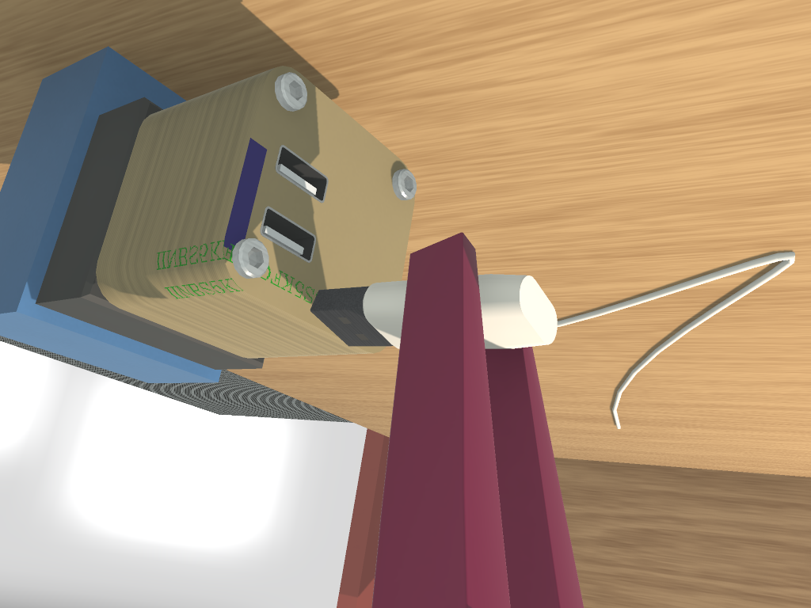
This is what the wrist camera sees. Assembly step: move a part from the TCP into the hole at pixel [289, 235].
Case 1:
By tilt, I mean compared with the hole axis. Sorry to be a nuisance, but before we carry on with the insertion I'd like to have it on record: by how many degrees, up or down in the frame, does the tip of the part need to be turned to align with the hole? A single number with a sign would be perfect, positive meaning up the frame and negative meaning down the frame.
-2°
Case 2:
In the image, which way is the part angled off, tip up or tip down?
Tip up
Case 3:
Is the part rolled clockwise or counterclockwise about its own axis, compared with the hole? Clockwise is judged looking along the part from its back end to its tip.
clockwise
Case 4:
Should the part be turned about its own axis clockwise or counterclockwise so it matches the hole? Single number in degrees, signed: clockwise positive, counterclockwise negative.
-14
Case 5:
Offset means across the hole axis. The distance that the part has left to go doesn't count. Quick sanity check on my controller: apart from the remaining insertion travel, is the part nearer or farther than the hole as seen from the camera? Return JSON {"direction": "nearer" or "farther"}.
{"direction": "farther"}
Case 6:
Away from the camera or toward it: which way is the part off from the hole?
away
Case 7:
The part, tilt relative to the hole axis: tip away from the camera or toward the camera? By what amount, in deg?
1° away
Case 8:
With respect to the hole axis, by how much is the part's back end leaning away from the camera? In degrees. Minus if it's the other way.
-1
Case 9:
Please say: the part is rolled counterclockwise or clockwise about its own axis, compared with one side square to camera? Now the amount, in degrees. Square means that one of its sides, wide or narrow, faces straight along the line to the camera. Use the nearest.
35° clockwise
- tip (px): (333, 318)
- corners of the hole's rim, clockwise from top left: (267, 207), (314, 237), (309, 261), (261, 233)
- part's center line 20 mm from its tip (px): (425, 315)
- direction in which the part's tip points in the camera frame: [-0.80, 0.04, 0.60]
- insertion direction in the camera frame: [-0.81, 0.07, 0.59]
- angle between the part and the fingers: 69°
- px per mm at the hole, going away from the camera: 4.0
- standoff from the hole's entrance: 5.5 mm
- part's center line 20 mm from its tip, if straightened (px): (426, 311)
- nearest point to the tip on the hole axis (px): (311, 231)
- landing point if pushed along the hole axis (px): (310, 320)
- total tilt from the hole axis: 2°
